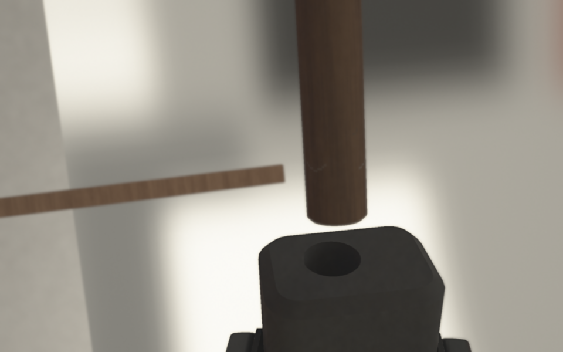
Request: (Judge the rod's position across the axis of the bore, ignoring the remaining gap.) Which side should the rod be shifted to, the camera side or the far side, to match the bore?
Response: The far side, 5.8 mm.

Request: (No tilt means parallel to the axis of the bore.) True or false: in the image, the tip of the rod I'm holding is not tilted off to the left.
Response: True

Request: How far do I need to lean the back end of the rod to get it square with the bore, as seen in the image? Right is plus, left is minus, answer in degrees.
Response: 3°

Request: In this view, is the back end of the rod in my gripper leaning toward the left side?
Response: Yes

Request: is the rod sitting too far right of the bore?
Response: yes

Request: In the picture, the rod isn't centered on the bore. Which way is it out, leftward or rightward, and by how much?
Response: Rightward, 0.8 mm

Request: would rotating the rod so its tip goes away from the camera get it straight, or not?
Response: yes

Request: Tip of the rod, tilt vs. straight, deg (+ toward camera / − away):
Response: 15°

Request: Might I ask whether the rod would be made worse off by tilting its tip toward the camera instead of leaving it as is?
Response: Yes
